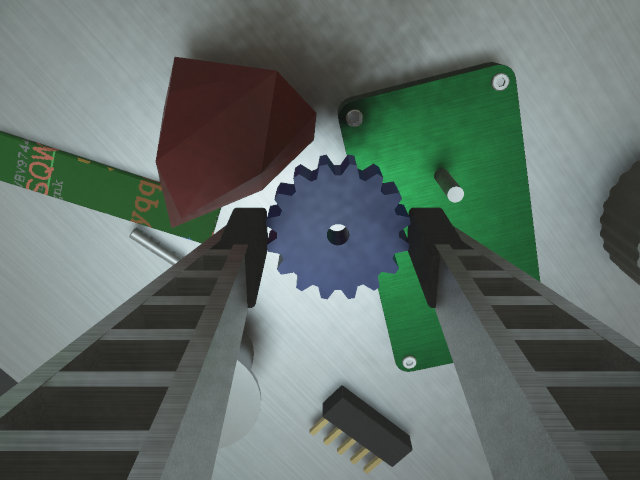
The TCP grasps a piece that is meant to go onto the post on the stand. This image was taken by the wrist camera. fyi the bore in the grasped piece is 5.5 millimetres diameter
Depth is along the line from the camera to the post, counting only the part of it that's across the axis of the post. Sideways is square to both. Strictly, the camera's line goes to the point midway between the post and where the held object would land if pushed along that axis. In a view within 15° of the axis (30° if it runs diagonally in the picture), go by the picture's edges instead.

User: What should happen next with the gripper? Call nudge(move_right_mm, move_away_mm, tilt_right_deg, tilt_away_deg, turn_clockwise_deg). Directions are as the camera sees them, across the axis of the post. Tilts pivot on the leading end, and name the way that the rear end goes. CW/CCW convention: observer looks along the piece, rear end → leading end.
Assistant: nudge(33.7, 18.2, 0, 0, 0)
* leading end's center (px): [336, 221]
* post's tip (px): [455, 194]
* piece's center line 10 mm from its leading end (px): [338, 234]
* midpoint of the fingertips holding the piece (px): [337, 229]
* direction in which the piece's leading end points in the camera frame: [0.00, -0.36, 0.93]
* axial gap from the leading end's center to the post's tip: 31.9 mm
